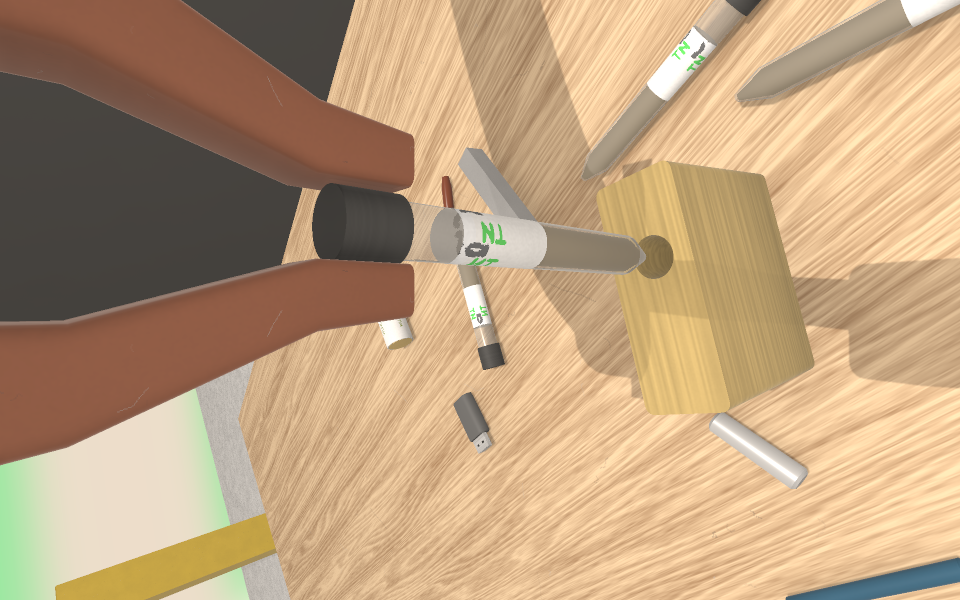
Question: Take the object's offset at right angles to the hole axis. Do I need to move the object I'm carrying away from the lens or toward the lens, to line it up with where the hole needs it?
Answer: I need to move it toward the lens.
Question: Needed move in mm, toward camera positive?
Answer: 3 mm
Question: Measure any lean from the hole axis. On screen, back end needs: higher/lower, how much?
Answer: Lower, 6°
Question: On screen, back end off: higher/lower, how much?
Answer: Higher, 6°
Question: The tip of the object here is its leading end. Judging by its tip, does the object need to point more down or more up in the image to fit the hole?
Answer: up
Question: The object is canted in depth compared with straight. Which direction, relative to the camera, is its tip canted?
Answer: Away from the camera
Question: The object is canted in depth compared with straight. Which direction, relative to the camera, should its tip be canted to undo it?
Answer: Toward the camera
